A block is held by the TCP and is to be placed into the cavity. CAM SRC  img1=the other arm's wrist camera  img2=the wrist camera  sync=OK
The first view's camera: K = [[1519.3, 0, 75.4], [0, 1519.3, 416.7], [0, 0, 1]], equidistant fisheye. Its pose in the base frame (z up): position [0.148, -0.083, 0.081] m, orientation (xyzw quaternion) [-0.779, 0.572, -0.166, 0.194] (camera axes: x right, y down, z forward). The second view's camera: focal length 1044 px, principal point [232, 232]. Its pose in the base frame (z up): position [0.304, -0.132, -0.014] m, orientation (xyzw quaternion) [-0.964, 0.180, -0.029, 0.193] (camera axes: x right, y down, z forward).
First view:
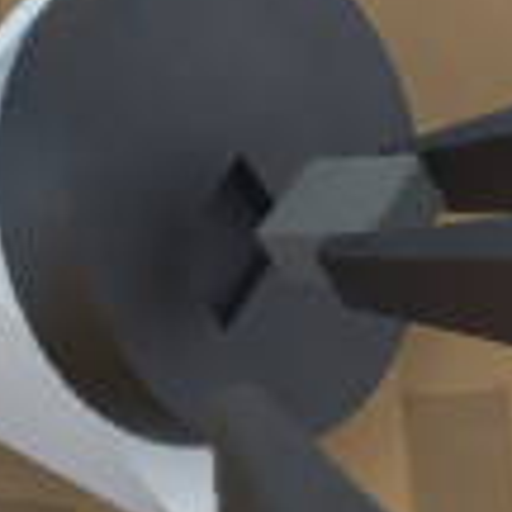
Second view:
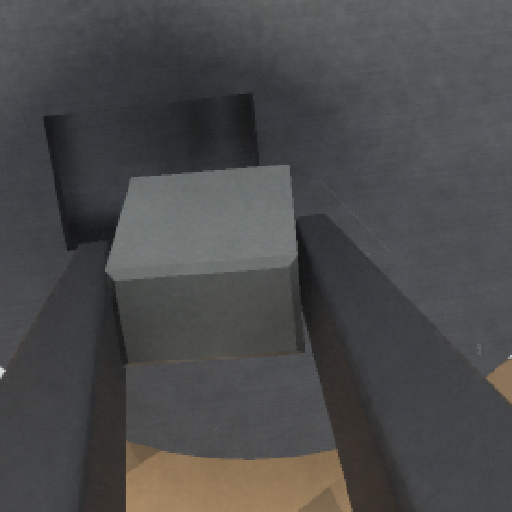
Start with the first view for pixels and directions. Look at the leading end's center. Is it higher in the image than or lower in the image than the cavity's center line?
higher
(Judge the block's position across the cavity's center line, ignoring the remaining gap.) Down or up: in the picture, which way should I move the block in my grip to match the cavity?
down
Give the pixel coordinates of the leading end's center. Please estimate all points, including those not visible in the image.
[295, 220]
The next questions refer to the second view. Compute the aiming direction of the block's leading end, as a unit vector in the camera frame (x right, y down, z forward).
[0.02, -0.43, 0.90]
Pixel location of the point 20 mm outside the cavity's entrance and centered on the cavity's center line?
[159, 235]
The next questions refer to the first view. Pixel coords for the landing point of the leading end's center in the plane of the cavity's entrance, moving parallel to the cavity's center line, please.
[257, 225]
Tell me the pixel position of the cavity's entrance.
[233, 241]
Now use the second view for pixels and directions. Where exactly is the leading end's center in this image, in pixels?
[215, 211]
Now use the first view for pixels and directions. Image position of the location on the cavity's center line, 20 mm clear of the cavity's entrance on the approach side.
[317, 233]
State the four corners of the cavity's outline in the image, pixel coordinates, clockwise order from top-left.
[241, 152], [293, 230], [225, 333], [168, 254]
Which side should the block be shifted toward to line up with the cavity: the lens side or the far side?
the lens side
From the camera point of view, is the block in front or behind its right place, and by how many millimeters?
Behind, 7 mm
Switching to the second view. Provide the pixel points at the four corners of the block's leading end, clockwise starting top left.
[139, 180], [282, 168], [288, 240], [150, 252]
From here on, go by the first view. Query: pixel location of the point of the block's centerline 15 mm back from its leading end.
[357, 219]
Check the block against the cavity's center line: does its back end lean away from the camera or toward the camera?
toward
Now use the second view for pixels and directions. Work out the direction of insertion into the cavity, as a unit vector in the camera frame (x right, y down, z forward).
[-0.08, -0.41, 0.91]
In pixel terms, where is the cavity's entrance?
[157, 174]
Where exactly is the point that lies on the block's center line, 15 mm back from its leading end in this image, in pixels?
[211, 264]
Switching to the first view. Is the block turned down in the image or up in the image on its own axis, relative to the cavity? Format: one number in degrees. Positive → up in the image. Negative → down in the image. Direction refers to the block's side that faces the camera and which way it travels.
-0.5
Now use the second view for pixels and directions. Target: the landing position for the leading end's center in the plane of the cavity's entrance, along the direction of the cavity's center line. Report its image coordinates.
[211, 184]
